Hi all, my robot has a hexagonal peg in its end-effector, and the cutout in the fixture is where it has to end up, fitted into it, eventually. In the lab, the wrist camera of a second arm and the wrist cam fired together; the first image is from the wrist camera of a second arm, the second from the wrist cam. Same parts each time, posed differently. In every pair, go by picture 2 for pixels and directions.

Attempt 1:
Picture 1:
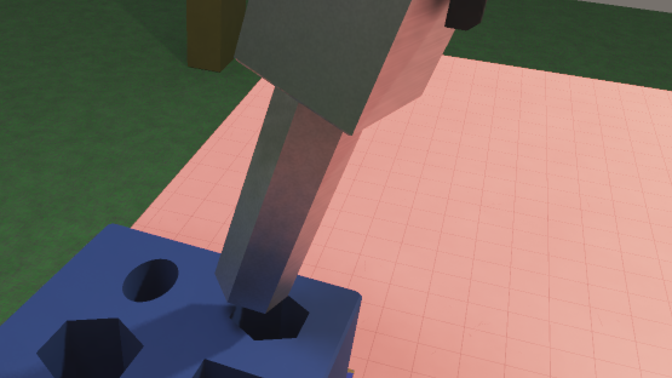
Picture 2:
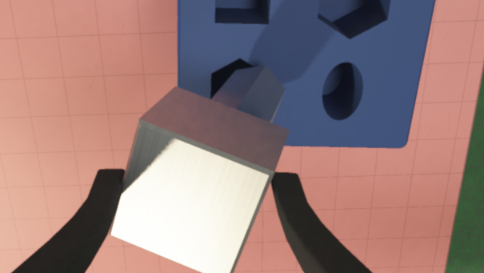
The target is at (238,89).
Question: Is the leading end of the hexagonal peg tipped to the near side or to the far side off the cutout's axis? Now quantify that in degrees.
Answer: far side, 5 deg

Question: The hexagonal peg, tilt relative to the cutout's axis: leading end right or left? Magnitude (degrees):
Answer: right, 13 deg
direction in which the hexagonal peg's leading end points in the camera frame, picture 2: [0.25, -0.42, 0.87]

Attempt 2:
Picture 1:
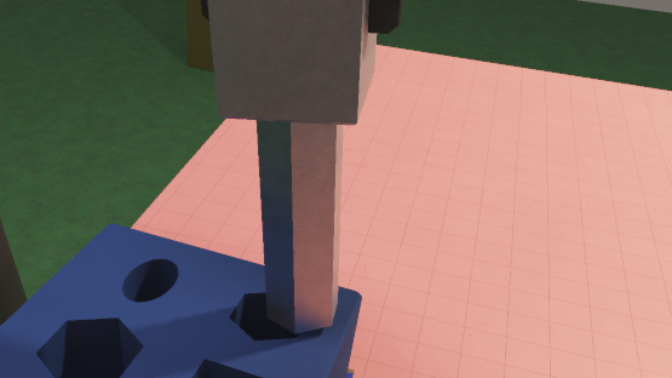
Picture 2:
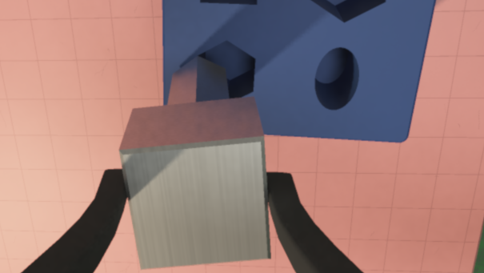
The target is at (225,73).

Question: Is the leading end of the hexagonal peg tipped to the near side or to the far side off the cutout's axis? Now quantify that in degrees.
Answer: far side, 2 deg

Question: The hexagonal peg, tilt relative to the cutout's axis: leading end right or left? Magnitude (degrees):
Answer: left, 6 deg
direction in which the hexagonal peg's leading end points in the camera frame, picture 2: [0.01, -0.46, 0.89]

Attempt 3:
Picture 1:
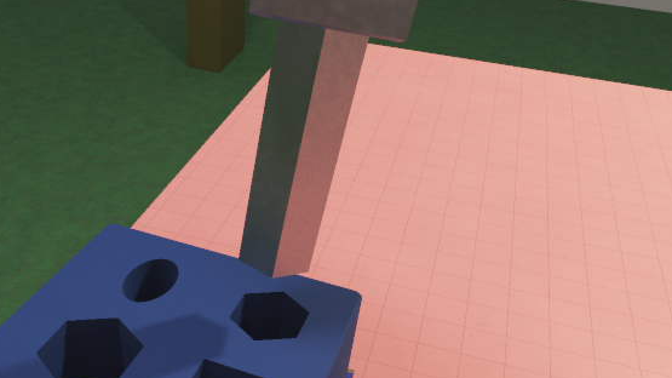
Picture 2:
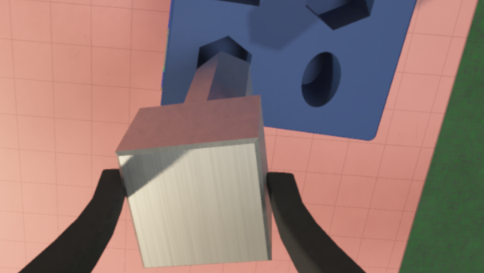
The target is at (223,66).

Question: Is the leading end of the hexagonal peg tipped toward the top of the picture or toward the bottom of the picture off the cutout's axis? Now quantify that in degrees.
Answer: up, 1 deg

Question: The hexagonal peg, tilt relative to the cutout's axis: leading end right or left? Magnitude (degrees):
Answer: right, 6 deg
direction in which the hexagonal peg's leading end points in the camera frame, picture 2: [0.11, -0.48, 0.87]

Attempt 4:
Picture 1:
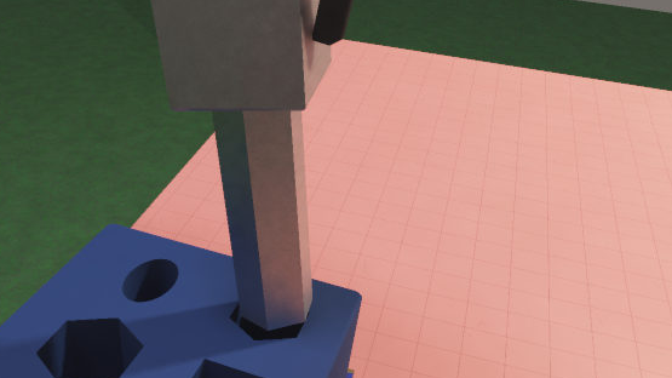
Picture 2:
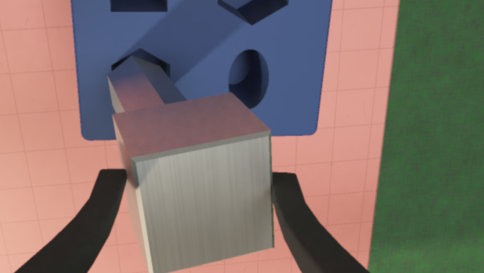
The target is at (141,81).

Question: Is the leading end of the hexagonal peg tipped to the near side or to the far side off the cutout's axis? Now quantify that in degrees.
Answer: near side, 1 deg

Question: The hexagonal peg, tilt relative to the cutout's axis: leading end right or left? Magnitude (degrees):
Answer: left, 9 deg
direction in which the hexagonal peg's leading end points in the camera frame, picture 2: [-0.27, -0.45, 0.85]

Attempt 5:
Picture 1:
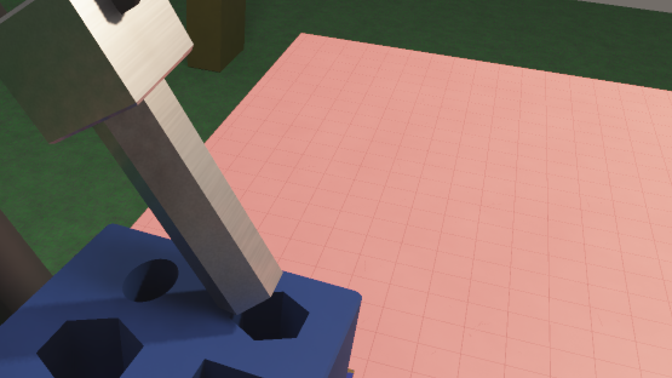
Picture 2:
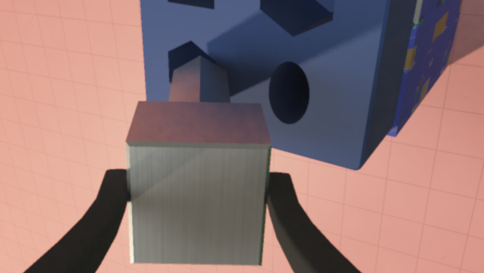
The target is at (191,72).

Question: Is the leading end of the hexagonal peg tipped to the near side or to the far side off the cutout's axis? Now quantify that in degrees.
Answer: far side, 30 deg

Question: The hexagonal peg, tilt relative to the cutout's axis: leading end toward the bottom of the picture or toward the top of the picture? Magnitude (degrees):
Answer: up, 13 deg
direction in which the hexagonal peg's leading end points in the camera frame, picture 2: [0.01, -0.46, 0.89]

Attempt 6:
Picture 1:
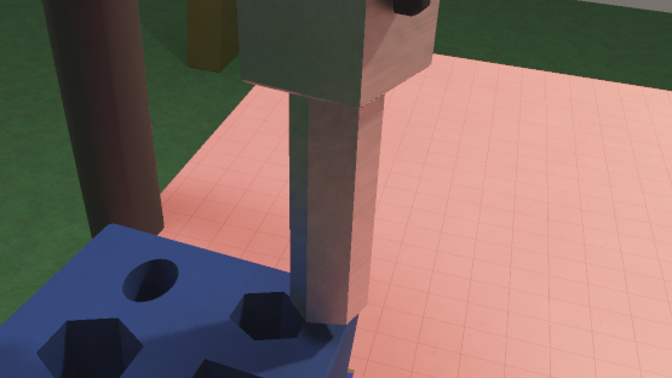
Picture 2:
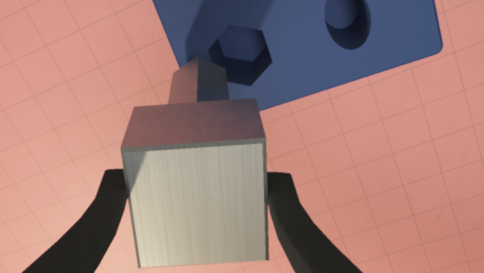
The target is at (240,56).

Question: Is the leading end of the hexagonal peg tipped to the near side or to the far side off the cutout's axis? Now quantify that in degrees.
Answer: far side, 3 deg

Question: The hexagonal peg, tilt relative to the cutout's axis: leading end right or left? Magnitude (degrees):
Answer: left, 5 deg
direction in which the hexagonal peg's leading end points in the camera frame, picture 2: [0.01, -0.46, 0.89]
